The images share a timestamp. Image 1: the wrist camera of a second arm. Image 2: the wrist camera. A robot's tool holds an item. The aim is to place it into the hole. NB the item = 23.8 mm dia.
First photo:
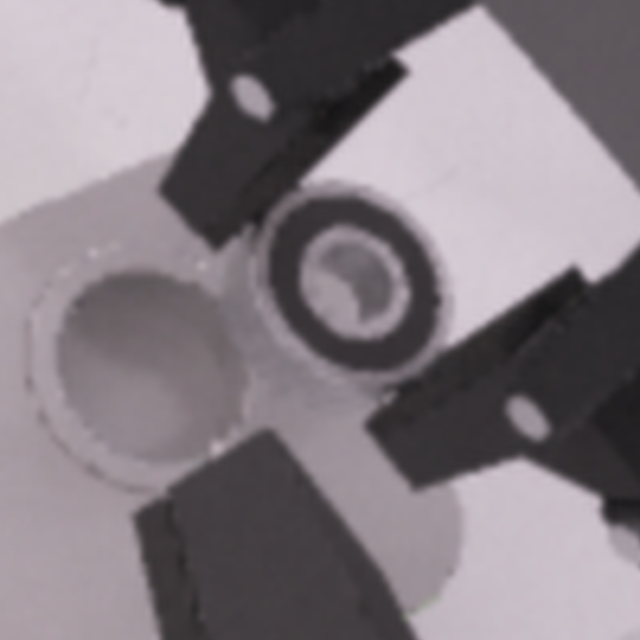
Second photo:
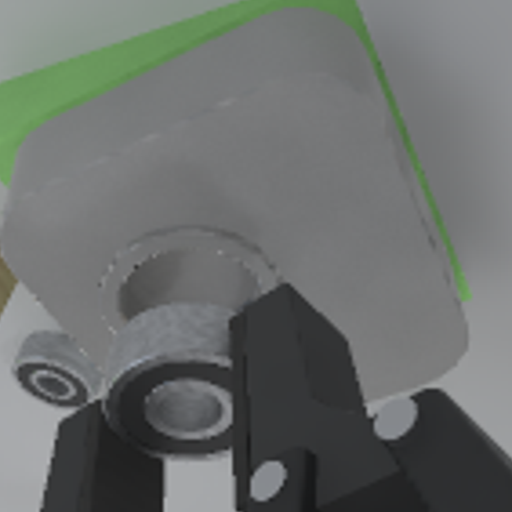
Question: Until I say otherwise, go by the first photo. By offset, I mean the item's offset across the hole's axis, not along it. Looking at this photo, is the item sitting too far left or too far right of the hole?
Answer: It's sitting too far right.
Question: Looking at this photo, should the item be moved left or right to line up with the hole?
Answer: It should be moved left.
